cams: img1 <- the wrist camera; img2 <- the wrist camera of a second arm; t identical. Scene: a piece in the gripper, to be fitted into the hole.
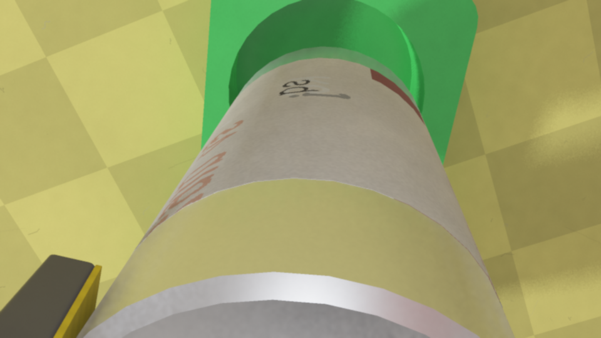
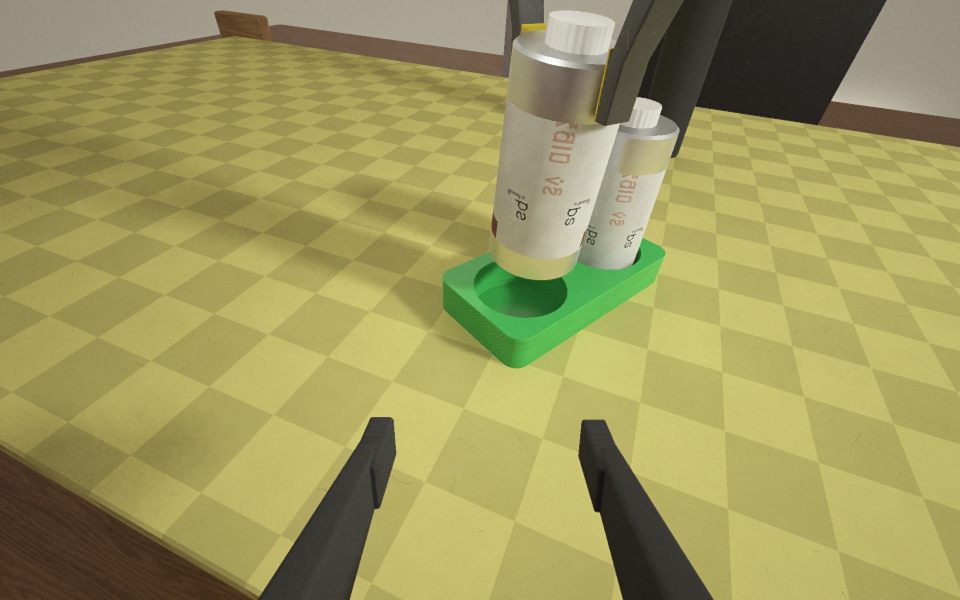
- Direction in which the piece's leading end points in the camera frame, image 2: [-0.08, 0.71, 0.70]
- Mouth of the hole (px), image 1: (326, 97)
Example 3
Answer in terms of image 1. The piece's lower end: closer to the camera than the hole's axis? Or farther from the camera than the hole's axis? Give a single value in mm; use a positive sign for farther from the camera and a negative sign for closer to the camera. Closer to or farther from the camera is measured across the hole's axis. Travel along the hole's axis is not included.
+7.3
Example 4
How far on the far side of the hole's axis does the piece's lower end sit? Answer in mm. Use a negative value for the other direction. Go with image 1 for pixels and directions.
+7.3
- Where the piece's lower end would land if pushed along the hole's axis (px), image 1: (321, 116)
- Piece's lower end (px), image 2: (532, 252)
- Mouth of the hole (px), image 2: (520, 285)
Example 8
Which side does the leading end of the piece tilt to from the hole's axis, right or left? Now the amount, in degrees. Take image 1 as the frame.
Right, 4°
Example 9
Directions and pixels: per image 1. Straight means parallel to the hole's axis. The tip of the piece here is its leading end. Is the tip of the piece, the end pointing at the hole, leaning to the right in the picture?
Yes
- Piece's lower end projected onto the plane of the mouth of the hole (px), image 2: (527, 282)
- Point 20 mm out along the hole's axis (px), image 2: (523, 264)
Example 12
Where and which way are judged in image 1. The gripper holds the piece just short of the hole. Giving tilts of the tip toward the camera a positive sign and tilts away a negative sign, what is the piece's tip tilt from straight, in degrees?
-2°
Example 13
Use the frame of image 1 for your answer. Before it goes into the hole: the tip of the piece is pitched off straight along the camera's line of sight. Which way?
Away from the lens
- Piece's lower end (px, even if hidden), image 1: (324, 143)
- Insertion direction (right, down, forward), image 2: [-0.05, 0.76, 0.65]
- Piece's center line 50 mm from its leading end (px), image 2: (545, 192)
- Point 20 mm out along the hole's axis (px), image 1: (328, 114)
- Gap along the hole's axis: 28.4 mm
